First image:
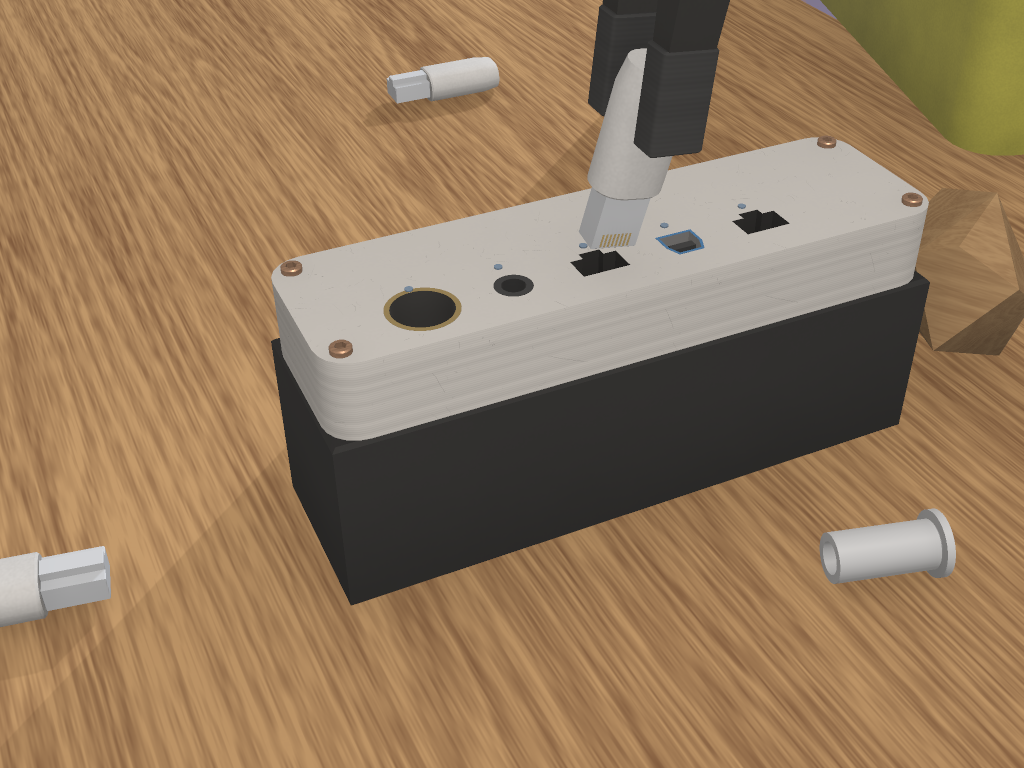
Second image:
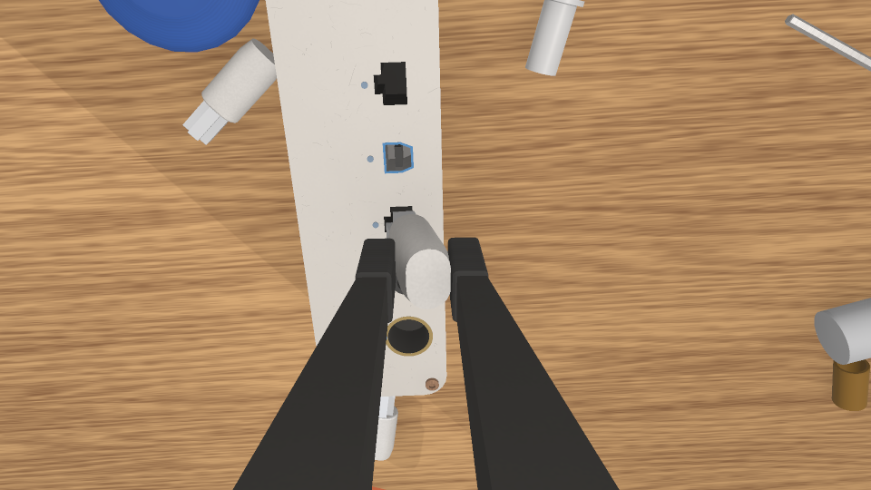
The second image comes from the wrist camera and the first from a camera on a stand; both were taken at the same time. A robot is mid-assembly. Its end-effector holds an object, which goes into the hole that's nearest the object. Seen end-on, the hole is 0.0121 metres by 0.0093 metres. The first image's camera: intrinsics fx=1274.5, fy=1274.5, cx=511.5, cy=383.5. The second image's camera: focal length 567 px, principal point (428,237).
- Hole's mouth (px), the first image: (600,263)
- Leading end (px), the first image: (606,239)
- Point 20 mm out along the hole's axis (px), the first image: (602,186)
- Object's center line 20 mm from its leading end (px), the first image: (629,165)
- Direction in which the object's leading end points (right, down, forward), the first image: [-0.21, 0.74, 0.64]
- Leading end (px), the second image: (403,229)
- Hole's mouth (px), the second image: (402,223)
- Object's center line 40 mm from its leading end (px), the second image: (424,271)
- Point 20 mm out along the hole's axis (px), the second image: (400,252)
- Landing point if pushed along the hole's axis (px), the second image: (404,220)
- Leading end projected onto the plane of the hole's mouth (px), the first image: (605,263)

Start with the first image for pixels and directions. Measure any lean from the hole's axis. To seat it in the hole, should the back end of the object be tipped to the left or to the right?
left

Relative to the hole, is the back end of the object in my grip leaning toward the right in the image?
Yes

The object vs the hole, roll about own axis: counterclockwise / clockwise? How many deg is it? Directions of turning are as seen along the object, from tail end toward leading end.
Clockwise, 1 deg

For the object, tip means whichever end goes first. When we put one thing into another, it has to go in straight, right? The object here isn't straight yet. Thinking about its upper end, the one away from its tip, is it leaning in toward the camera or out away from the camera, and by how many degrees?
In toward the camera, 3 degrees.

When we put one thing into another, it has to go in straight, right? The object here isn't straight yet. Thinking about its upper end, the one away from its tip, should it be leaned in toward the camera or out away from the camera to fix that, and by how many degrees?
Out away from the camera, 3 degrees.

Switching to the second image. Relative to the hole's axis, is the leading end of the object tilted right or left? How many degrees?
Left, 8 deg

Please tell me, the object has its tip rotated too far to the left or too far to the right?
Too far to the left.
